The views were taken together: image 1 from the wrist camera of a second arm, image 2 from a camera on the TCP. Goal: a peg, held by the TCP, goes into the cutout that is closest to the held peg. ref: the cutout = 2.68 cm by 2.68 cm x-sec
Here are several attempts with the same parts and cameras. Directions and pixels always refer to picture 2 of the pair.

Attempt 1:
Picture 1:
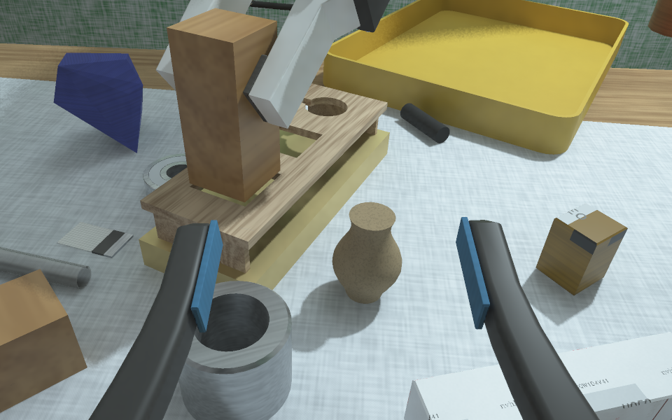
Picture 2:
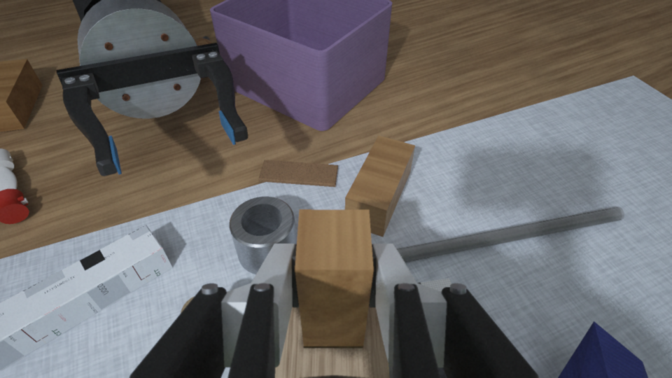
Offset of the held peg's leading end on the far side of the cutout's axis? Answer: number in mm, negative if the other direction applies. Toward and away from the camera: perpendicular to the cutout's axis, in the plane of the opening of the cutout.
0.1
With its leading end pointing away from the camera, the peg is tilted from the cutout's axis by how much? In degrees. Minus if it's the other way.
0
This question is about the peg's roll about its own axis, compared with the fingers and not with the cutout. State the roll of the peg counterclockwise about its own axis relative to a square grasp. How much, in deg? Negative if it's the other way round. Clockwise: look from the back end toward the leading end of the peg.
0
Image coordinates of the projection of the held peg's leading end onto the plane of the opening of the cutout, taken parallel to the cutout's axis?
[333, 319]

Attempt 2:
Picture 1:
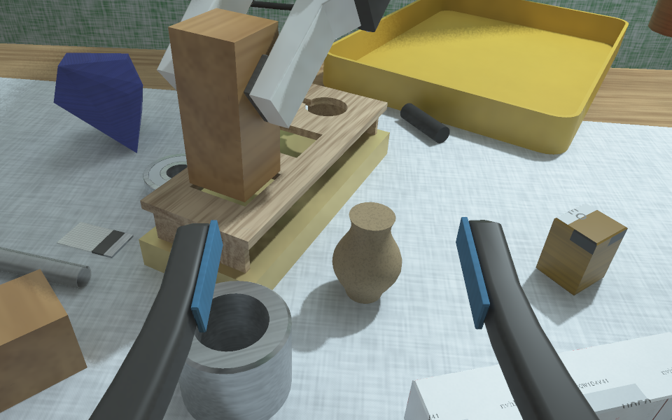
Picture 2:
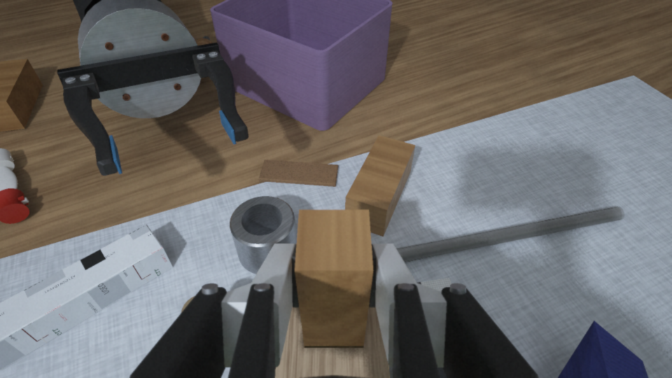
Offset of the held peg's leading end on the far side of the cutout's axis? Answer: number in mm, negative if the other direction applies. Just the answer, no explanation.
0.0
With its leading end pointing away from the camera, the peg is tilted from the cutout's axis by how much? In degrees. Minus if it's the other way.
0
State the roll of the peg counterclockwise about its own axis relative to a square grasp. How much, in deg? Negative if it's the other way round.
0
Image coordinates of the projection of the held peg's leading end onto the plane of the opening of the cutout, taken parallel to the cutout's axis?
[333, 319]

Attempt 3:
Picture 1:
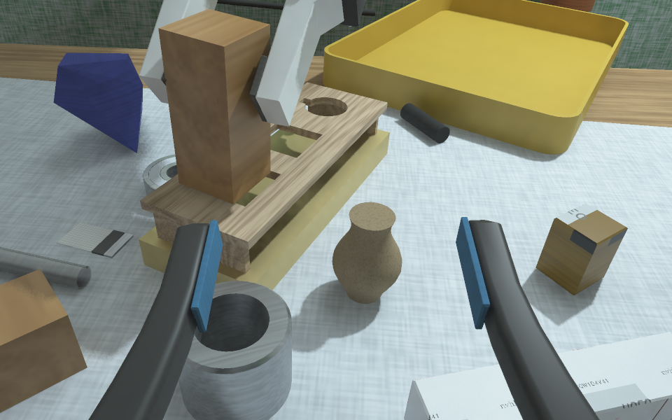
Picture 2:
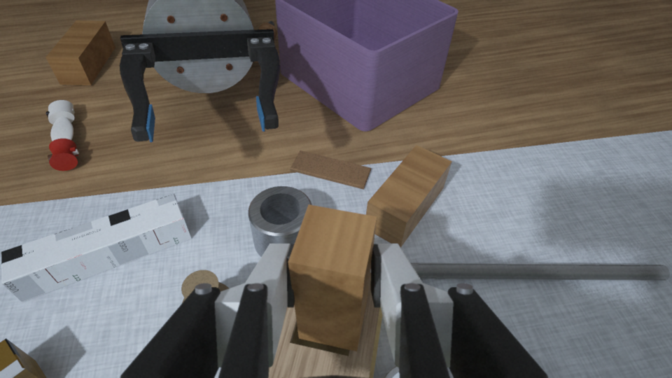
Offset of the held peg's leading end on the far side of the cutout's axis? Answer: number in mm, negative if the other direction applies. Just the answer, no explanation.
1.4
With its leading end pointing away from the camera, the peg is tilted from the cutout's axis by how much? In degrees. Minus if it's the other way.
-1
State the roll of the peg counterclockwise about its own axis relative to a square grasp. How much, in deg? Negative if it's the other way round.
-13
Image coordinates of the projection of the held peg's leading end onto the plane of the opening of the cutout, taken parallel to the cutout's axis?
[334, 318]

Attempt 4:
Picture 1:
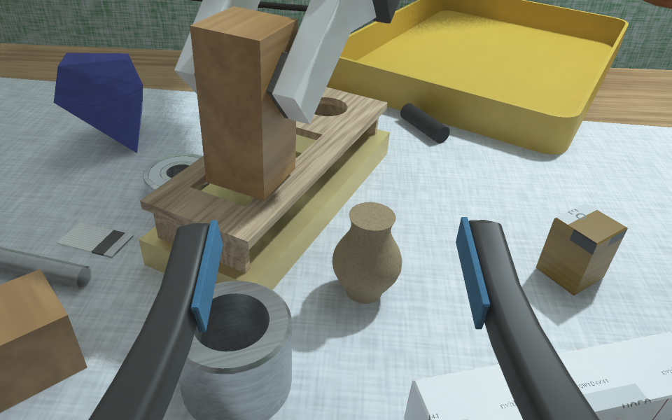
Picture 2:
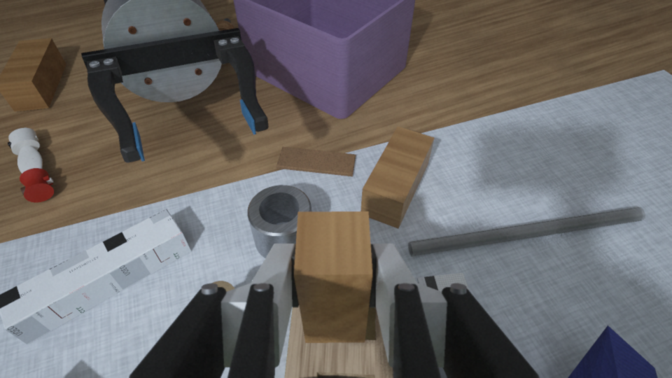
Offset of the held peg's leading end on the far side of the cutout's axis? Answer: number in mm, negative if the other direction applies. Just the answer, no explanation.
-3.1
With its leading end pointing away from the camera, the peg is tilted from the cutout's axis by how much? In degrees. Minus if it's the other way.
0
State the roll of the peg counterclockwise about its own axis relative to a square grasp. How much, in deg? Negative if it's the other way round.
0
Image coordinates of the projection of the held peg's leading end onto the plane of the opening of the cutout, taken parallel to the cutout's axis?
[335, 316]

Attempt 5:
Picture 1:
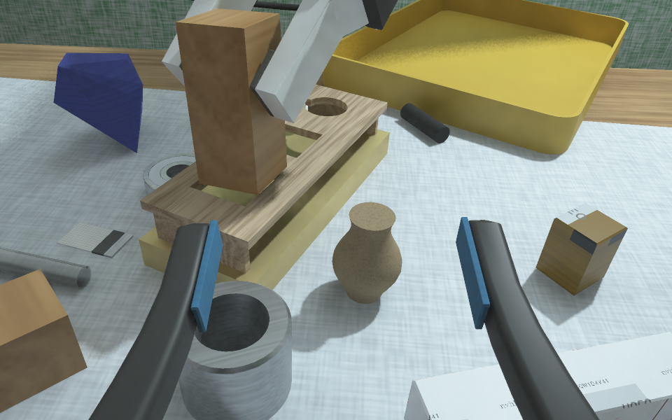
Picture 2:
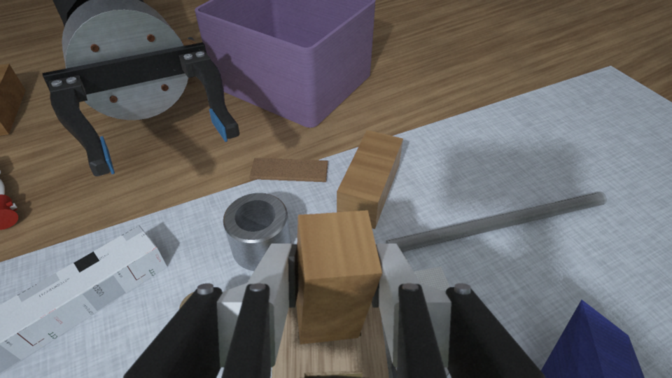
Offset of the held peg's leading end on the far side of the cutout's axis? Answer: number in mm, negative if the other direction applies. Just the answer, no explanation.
-2.5
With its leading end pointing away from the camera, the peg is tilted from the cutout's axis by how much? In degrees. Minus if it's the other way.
4
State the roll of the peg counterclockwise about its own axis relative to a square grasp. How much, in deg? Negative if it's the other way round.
8
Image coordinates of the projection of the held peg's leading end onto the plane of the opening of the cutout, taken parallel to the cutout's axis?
[325, 315]

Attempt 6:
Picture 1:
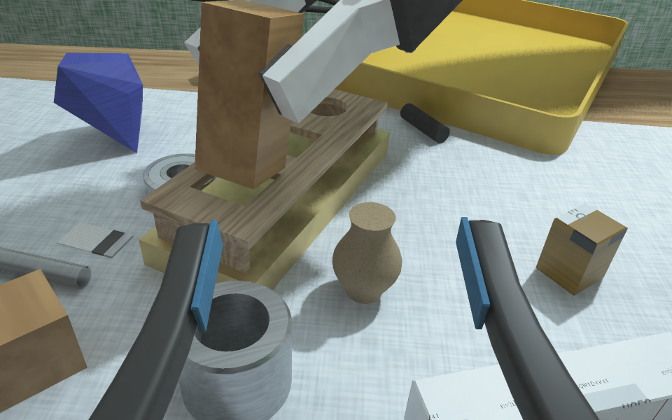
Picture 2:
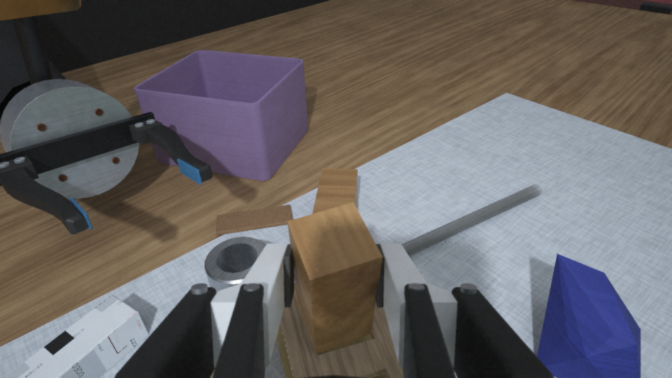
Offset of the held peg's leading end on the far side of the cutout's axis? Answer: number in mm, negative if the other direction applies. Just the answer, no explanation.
-1.4
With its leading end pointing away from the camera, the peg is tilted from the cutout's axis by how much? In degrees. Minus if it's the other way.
11
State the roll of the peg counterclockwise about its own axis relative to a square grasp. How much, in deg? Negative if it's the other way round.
20
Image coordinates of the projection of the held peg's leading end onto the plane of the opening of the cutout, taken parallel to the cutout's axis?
[333, 325]
